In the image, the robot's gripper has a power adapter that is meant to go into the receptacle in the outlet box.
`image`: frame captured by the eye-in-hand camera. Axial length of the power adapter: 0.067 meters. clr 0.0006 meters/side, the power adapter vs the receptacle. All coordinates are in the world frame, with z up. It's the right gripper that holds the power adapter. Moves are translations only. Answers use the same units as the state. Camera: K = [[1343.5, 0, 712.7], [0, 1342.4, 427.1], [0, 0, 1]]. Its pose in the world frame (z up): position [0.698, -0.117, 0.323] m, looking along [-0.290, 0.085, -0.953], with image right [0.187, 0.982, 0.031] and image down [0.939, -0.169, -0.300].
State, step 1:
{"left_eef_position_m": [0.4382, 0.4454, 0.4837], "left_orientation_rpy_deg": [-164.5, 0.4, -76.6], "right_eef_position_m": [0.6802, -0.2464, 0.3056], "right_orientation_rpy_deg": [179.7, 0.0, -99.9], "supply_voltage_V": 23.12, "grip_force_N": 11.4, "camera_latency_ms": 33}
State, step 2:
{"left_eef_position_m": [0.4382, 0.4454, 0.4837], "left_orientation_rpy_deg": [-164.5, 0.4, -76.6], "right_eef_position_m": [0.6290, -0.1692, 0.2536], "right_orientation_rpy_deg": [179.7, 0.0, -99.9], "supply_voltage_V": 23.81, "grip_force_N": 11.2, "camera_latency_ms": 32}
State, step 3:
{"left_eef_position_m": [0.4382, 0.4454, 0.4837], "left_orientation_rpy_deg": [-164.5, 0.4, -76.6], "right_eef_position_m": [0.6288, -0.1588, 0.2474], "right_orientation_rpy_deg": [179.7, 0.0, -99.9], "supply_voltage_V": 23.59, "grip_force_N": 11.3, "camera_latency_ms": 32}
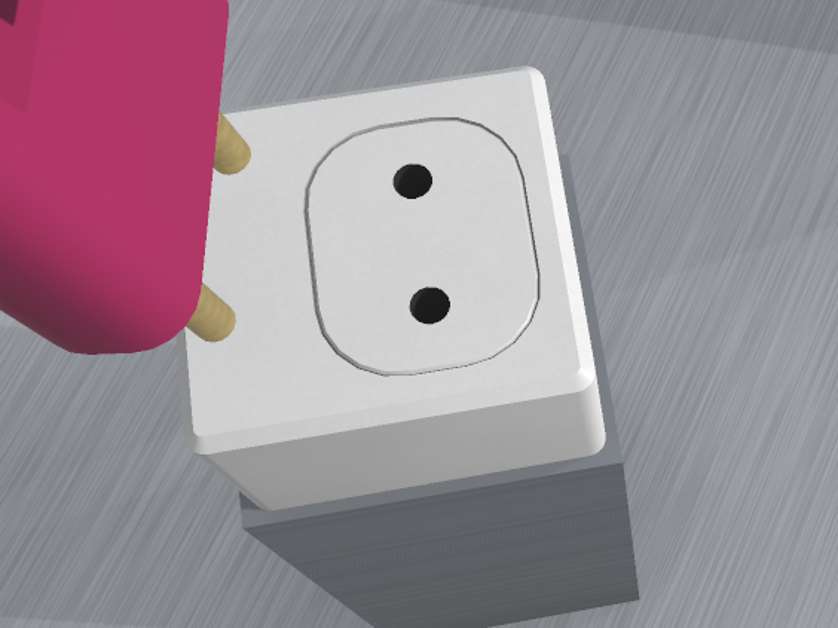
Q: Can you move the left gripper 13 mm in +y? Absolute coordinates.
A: [0.4382, 0.4584, 0.4837]

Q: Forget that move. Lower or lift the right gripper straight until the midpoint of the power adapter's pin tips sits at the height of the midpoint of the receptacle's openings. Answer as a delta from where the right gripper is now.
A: [0.0000, 0.0000, -0.0388]
